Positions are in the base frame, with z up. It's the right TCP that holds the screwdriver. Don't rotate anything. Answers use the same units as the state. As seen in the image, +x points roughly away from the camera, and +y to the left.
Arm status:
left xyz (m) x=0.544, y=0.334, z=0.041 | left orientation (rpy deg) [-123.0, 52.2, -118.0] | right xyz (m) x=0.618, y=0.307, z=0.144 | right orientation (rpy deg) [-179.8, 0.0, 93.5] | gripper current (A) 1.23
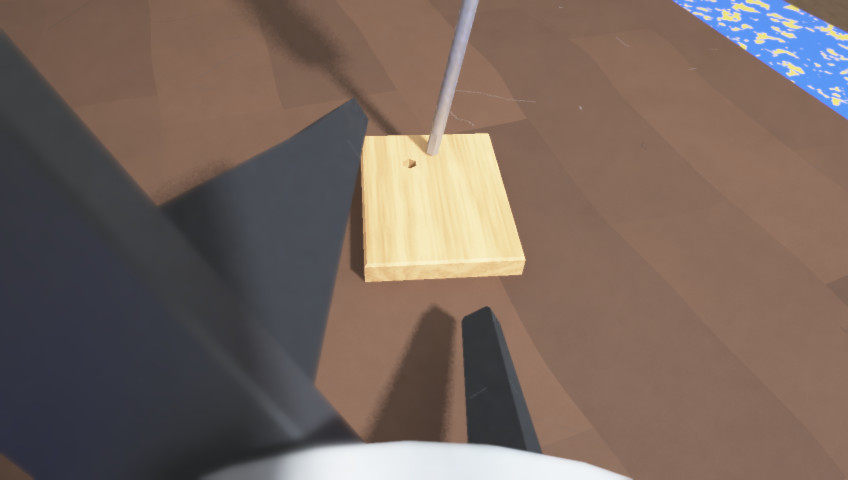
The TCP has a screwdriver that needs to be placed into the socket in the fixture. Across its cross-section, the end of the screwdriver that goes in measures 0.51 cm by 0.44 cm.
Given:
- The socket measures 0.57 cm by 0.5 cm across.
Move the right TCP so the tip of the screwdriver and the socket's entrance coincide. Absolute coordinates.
x=0.611, y=0.315, z=0.144
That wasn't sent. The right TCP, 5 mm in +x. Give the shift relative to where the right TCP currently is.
x=0.005, y=0.000, z=0.000
